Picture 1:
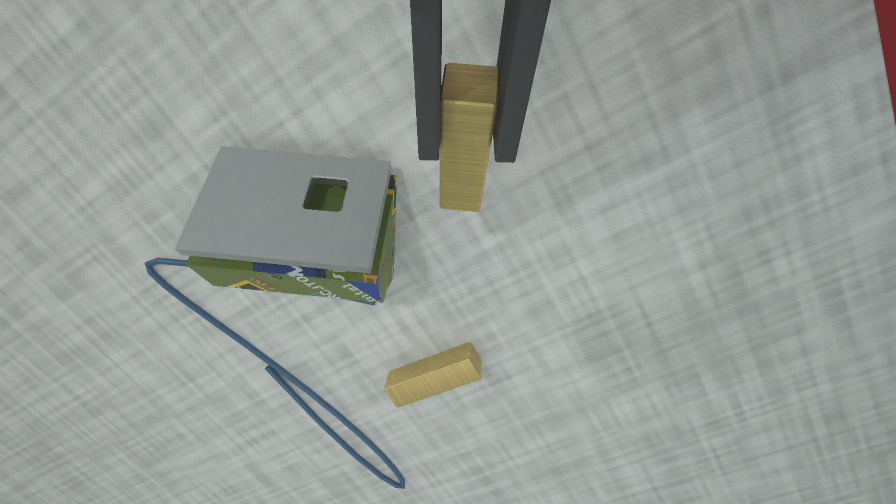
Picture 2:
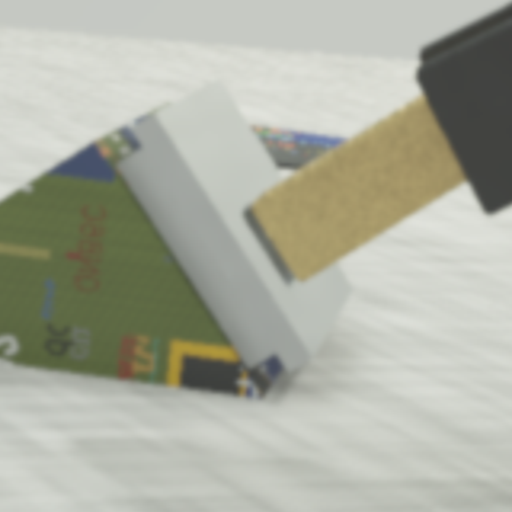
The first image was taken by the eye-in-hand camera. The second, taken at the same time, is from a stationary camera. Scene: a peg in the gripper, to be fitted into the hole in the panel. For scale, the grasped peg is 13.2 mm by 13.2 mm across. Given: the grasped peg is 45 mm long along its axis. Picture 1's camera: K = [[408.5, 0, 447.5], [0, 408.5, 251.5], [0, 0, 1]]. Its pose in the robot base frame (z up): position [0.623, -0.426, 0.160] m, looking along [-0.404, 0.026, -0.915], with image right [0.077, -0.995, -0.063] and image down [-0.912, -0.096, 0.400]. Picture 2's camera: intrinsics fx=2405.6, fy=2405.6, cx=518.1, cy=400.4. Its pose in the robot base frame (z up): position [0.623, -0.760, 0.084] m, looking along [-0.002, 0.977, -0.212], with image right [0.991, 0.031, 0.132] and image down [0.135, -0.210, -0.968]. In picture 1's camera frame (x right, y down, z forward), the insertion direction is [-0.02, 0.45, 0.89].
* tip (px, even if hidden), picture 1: (461, 194)
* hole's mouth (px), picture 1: (325, 193)
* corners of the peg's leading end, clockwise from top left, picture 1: (444, 177), (481, 180), (478, 211), (440, 208)
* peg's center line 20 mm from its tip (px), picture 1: (464, 153)
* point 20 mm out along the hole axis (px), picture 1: (309, 156)
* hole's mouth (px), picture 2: (270, 245)
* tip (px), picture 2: (280, 238)
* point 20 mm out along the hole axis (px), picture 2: (375, 180)
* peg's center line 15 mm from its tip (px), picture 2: (369, 183)
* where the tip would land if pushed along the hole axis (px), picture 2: (214, 279)
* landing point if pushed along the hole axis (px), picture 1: (459, 212)
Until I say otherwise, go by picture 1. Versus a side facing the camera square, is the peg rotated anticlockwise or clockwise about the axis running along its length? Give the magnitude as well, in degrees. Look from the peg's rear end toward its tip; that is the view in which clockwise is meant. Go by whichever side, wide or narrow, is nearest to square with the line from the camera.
1° clockwise
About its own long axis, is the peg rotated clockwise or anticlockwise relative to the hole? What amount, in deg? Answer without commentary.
0°
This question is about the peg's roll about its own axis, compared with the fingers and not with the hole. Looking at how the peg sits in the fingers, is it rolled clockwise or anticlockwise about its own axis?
clockwise
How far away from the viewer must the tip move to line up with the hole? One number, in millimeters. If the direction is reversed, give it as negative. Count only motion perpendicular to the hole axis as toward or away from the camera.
17.5
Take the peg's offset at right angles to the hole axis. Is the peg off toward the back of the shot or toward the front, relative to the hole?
Toward the front
